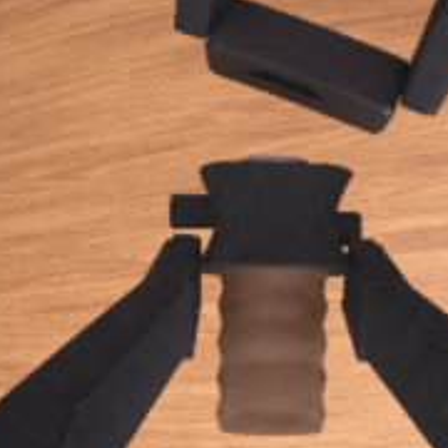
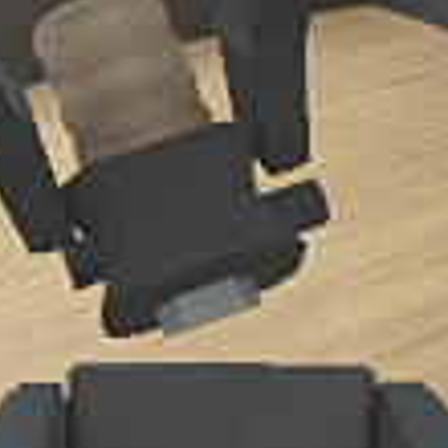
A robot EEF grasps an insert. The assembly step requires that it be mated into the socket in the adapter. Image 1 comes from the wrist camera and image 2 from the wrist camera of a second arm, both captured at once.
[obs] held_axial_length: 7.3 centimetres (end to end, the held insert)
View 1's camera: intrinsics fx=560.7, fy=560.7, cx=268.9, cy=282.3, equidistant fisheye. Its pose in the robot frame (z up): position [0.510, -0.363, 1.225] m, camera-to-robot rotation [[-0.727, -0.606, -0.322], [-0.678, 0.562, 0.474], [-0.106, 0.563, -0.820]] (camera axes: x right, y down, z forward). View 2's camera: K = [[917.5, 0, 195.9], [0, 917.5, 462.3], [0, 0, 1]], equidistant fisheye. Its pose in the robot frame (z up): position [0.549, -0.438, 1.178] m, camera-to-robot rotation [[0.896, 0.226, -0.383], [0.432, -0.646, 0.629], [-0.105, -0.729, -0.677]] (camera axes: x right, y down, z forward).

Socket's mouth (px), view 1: (286, 84)
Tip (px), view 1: (275, 157)
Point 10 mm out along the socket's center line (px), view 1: (271, 117)
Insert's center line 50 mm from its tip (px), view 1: (272, 342)
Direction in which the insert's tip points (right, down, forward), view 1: [0.02, -1.00, 0.10]
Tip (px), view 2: (215, 319)
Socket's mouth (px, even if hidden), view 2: (237, 370)
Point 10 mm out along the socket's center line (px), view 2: (237, 312)
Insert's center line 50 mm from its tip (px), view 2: (129, 99)
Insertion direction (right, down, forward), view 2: [-0.01, 0.99, -0.12]
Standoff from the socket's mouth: 14 mm
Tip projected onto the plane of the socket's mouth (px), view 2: (214, 391)
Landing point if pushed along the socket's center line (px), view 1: (293, 115)
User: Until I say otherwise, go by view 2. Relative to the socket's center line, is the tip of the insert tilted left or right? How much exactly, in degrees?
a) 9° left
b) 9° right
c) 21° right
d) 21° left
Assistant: c
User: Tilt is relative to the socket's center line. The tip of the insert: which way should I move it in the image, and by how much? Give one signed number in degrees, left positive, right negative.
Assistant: 21°
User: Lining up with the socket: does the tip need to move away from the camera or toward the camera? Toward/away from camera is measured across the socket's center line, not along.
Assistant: Toward
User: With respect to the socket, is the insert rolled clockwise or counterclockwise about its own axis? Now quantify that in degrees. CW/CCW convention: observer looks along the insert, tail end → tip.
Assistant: 0°
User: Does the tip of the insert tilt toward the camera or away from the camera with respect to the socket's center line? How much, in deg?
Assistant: Away, 1°
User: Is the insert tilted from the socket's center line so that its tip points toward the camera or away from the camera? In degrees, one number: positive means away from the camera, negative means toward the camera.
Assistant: 1
